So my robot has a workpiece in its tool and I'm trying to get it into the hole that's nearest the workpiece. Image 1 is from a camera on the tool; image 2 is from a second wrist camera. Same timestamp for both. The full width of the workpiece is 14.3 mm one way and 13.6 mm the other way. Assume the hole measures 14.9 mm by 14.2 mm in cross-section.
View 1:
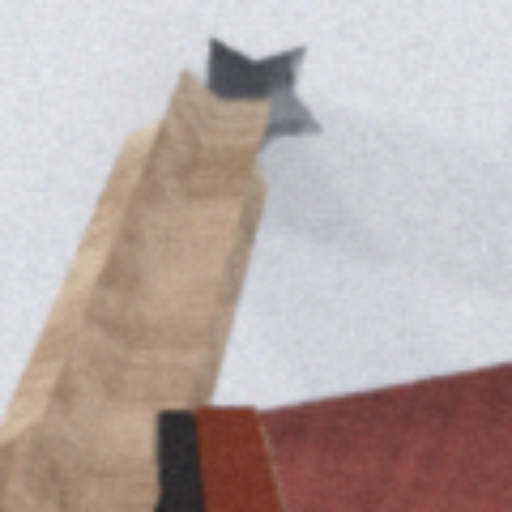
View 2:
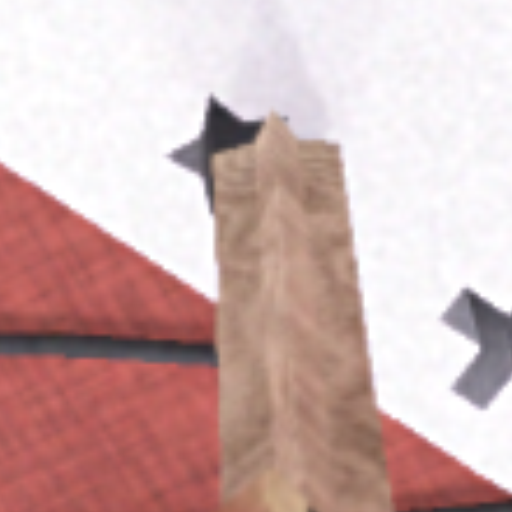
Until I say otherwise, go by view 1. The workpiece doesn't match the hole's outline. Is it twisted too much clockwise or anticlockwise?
clockwise
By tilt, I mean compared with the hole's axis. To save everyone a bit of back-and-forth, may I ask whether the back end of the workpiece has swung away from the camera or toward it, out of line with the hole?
Toward
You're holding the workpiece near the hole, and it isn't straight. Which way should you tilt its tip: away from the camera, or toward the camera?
toward
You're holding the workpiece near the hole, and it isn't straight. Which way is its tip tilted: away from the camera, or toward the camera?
away
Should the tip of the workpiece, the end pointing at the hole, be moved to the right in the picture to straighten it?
No
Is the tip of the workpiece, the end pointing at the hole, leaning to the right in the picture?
Yes
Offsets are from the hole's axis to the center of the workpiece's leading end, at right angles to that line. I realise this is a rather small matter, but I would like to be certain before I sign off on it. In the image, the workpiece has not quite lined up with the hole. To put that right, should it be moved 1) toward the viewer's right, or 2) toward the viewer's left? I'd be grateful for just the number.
1
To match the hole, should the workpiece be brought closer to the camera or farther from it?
Closer
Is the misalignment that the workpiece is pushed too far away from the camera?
Yes
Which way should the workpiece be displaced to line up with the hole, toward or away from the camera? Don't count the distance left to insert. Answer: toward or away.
toward
